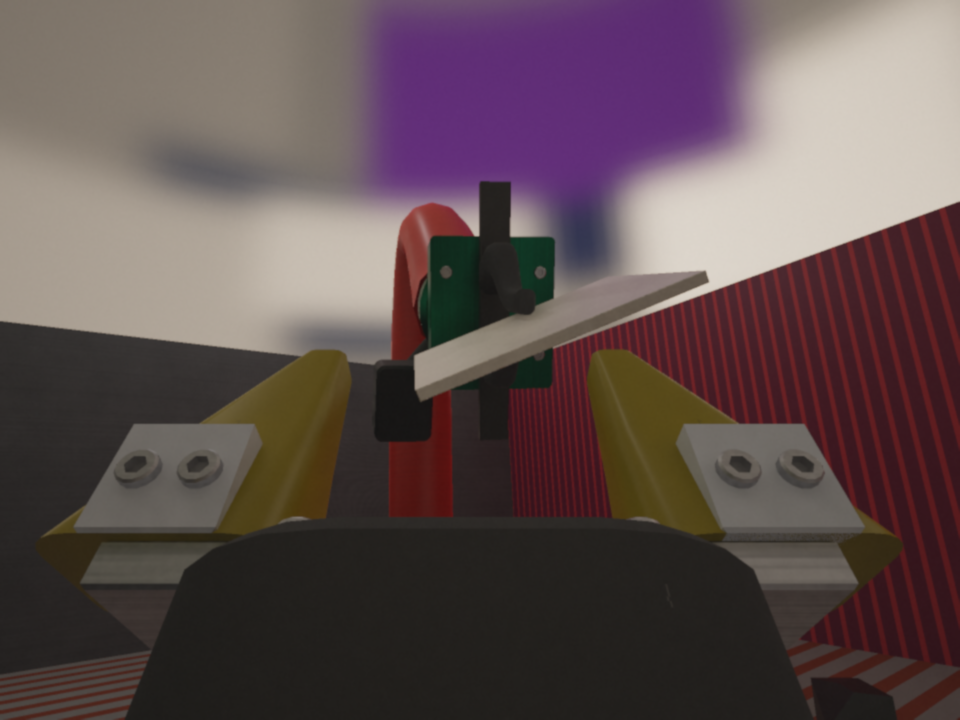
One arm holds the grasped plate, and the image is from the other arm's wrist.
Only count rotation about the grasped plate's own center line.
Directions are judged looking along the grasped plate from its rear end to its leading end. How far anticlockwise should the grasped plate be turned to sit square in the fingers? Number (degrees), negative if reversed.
22
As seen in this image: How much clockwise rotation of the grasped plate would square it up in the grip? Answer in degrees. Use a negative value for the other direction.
22
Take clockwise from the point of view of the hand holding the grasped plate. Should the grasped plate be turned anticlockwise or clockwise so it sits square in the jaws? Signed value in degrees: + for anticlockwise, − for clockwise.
22
